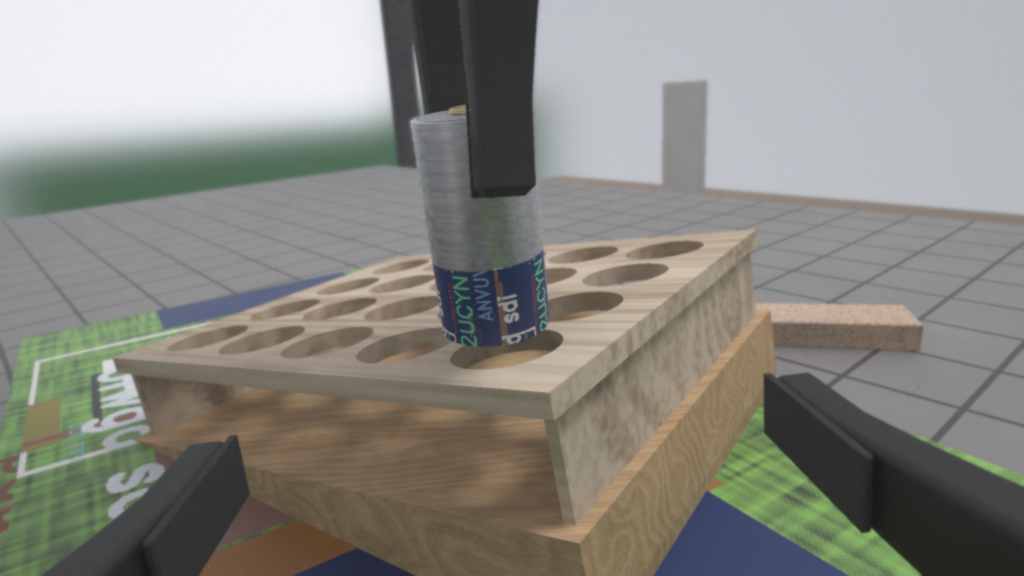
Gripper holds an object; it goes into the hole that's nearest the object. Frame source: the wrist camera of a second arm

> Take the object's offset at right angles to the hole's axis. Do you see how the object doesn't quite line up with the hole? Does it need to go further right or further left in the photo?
It needs to go further right.
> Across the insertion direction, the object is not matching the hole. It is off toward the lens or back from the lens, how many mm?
Back from the lens, 1.6 mm.
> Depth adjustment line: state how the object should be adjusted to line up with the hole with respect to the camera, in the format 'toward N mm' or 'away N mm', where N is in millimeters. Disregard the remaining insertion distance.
toward 1.6 mm
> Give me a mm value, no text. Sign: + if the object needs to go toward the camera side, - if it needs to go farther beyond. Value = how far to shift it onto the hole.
1.6
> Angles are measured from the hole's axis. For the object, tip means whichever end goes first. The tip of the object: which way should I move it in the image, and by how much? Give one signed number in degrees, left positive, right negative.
-4°
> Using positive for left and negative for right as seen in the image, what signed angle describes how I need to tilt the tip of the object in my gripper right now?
-4°
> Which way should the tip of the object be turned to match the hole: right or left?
Right
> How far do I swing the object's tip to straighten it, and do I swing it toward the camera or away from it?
9°, toward the camera
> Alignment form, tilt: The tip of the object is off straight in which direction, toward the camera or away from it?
The tip is off straight by 9° away from the camera.
